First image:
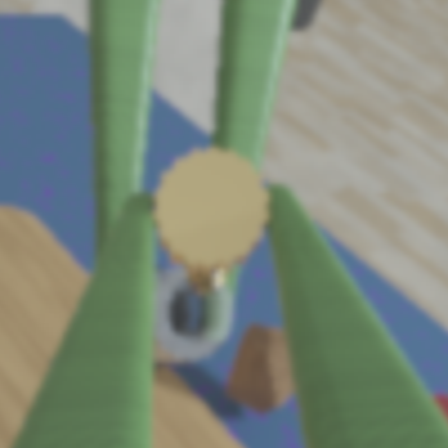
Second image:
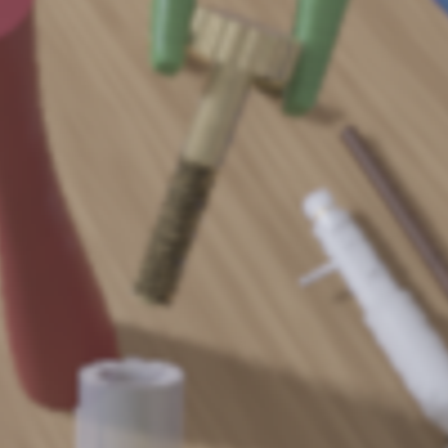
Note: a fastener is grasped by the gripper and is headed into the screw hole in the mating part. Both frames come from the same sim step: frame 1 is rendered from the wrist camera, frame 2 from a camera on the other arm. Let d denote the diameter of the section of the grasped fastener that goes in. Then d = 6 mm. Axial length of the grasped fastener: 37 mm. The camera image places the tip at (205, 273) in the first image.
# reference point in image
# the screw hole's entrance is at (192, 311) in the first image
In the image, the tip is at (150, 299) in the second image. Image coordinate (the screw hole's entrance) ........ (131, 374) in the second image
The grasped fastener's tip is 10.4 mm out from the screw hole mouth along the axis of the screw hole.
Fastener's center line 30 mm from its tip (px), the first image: (210, 220)
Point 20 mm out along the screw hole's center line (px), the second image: (133, 217)
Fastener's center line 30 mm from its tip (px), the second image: (231, 76)
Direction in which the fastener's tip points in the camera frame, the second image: [-0.34, 0.94, 0.02]
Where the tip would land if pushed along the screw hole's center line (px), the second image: (149, 383)
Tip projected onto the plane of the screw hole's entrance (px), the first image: (183, 277)
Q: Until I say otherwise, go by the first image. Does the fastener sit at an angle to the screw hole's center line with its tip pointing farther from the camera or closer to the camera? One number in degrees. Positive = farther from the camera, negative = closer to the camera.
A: 17
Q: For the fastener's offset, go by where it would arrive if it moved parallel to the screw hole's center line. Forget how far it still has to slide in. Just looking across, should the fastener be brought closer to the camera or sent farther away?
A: farther away
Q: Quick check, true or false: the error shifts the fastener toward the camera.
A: True
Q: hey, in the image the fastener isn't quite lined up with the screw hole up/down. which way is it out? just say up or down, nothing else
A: up
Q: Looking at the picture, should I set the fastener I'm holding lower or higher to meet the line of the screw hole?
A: lower
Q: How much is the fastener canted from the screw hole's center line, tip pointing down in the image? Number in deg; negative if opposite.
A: 11
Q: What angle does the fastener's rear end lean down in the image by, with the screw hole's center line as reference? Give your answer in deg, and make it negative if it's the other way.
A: -11
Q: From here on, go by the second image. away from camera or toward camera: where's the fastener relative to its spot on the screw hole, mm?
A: toward camera, 4.4 mm
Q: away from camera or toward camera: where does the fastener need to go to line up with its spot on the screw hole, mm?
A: away from camera, 4.4 mm
